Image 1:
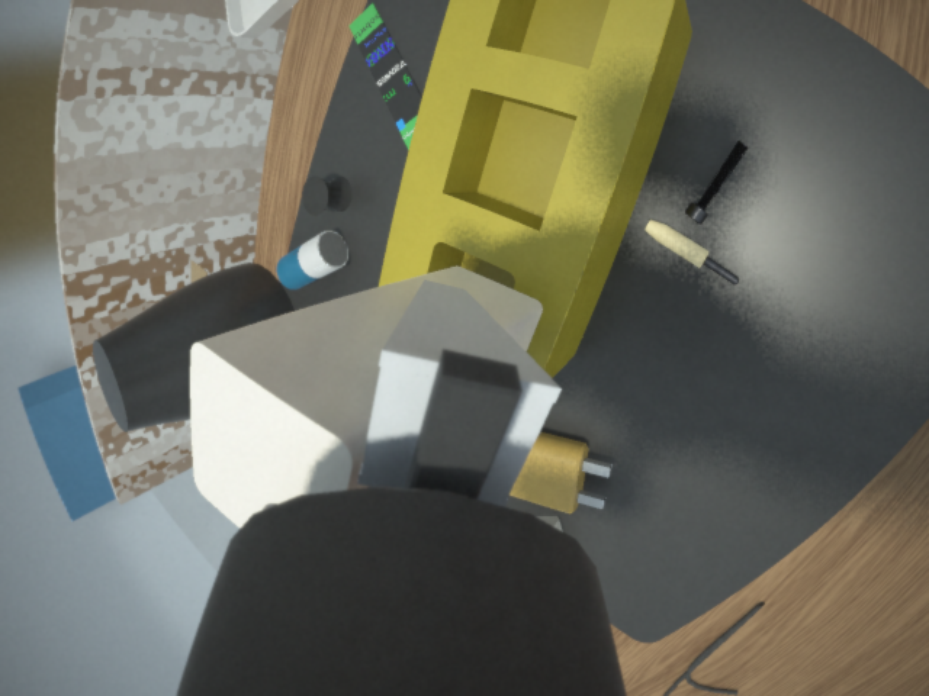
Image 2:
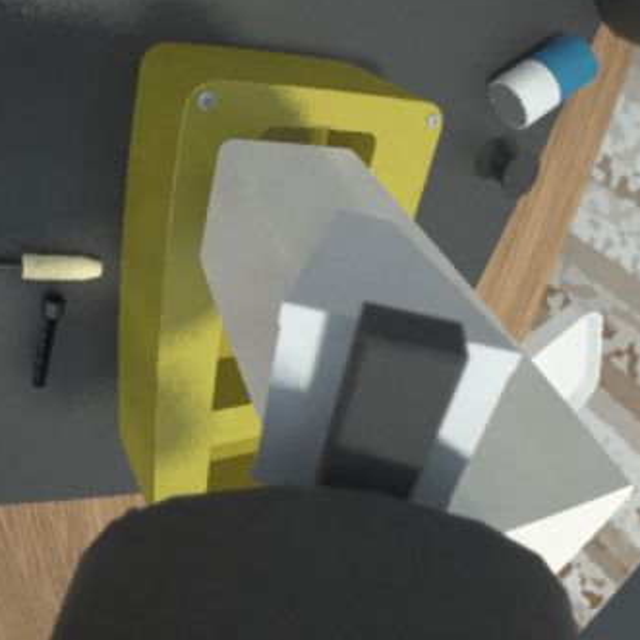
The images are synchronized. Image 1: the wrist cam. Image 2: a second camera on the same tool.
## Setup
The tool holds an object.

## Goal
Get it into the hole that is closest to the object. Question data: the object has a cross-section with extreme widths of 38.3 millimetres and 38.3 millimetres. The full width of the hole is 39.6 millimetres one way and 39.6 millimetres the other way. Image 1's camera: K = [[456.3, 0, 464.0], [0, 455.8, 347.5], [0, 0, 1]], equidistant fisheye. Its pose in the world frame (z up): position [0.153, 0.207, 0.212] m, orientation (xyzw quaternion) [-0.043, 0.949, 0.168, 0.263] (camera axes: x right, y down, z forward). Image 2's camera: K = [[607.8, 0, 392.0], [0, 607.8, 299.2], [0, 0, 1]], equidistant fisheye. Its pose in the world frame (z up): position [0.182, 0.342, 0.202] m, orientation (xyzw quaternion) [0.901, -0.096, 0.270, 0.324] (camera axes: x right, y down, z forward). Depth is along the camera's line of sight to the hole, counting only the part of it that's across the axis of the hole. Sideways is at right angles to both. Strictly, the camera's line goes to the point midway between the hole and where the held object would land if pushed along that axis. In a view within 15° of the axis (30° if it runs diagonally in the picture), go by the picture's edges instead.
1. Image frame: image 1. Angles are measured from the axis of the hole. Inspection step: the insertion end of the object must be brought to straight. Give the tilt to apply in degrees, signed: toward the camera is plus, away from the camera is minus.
8°
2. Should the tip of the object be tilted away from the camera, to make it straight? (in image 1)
No
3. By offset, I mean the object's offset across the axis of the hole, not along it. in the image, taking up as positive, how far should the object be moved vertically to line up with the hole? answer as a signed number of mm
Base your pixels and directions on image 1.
+13.5 mm
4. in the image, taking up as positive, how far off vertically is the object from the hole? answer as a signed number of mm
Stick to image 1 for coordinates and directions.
-13.5 mm
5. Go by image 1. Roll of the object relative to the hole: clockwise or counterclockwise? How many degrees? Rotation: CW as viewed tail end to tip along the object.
0 deg
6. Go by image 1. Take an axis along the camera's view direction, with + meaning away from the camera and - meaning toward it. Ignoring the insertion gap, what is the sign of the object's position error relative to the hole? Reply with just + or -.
-
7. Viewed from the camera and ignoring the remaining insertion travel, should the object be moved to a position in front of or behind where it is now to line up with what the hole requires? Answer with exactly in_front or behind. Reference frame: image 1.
behind
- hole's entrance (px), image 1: (462, 300)
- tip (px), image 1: (481, 329)
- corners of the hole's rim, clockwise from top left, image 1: (435, 239), (517, 276), (488, 361), (415, 321)
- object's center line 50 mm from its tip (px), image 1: (417, 369)
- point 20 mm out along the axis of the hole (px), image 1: (435, 311)
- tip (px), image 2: (277, 207)
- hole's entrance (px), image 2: (310, 190)
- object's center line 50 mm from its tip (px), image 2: (346, 328)
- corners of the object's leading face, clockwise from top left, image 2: (221, 138), (358, 150), (323, 265), (198, 266)
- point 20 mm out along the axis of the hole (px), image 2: (342, 219)
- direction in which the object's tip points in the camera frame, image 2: [-0.43, -0.62, 0.66]
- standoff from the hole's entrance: 13.6 mm
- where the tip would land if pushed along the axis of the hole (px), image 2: (257, 188)
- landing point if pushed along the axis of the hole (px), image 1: (497, 320)
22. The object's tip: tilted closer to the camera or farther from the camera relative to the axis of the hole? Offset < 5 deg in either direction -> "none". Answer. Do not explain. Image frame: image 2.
none
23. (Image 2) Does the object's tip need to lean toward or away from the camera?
It needs to lean toward the camera.
